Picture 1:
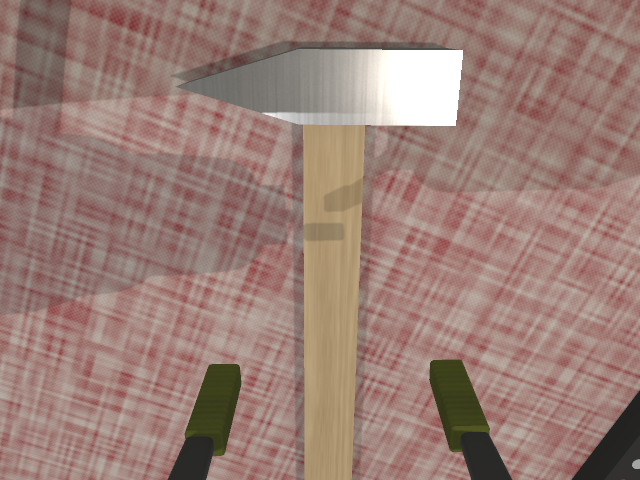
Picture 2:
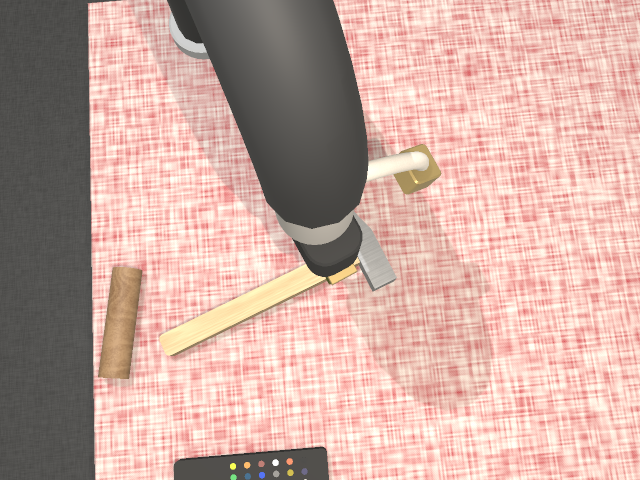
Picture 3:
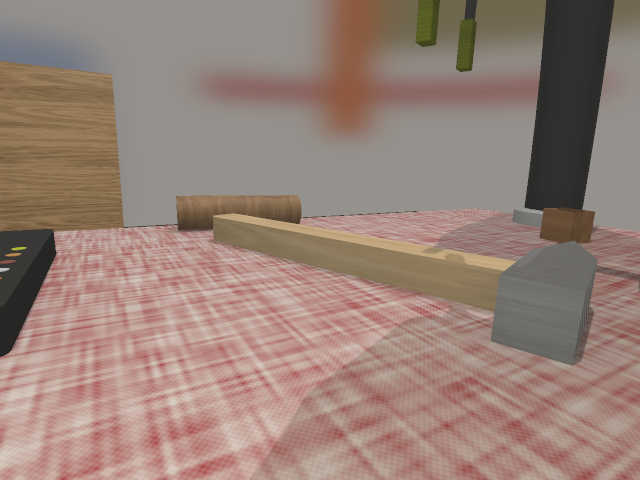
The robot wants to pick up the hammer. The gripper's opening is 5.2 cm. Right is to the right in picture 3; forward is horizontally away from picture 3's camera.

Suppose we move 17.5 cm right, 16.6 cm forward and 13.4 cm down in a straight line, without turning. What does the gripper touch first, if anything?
The cube
